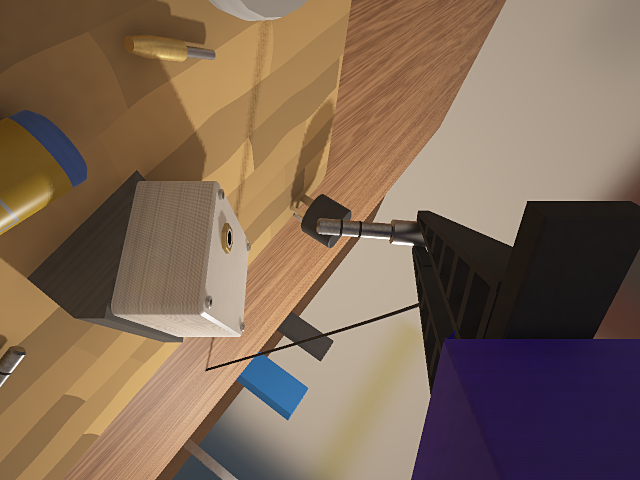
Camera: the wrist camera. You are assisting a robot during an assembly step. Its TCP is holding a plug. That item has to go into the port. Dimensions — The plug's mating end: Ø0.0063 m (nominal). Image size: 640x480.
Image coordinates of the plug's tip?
[316, 225]
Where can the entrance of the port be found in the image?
[229, 238]
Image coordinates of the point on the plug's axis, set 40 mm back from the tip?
[416, 233]
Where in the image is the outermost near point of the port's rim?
[227, 238]
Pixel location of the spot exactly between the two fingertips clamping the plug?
[419, 231]
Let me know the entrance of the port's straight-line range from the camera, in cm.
17.2 cm
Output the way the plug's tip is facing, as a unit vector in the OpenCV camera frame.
[-1.00, -0.08, -0.04]
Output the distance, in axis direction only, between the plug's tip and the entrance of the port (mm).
41 mm
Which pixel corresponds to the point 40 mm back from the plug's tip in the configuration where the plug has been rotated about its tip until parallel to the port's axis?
[417, 225]
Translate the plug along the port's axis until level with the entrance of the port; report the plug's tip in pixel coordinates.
[214, 225]
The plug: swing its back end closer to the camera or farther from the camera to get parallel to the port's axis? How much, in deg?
closer, 2°
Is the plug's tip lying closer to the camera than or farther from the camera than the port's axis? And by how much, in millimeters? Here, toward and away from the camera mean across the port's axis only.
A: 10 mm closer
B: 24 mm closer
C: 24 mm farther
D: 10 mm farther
B
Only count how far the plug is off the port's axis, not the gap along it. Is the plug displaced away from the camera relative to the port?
No
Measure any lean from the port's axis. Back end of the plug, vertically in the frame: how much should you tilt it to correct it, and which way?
4°, up
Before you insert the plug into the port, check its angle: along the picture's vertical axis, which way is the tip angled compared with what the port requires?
Up
